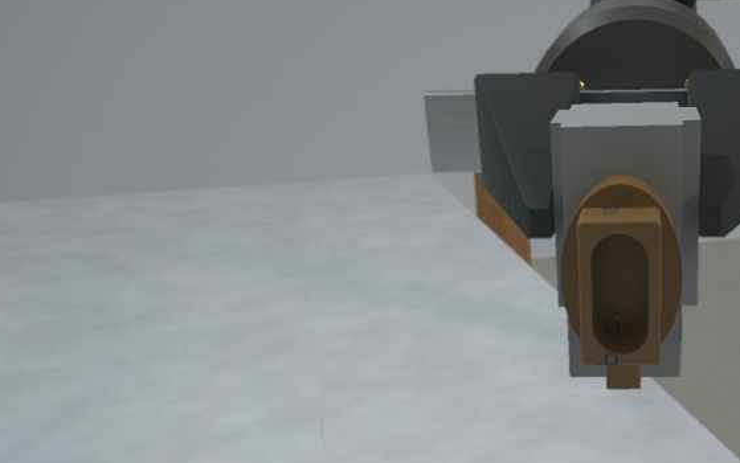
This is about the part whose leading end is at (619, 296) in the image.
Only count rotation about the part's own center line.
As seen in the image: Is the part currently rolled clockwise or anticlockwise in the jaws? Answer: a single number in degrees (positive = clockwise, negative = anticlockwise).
0
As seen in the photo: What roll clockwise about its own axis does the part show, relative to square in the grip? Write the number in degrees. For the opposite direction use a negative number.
0
